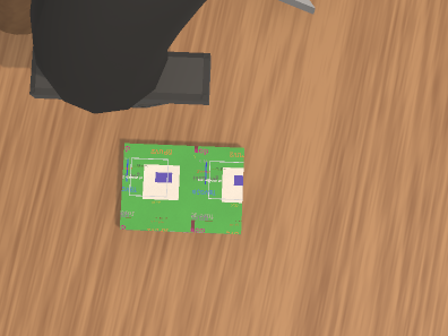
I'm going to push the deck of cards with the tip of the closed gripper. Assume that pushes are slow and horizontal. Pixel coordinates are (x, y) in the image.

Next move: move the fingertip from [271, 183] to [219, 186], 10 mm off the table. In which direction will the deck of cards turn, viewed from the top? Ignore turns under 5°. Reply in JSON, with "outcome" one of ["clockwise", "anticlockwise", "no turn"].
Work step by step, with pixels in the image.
In the image, it goes mostly left.
The center of mass is at [183, 189].
The push's line passes through the center of mass.
Pushing left, through the center of mass, slides it with almost no turn.
Answer: {"outcome": "no turn"}
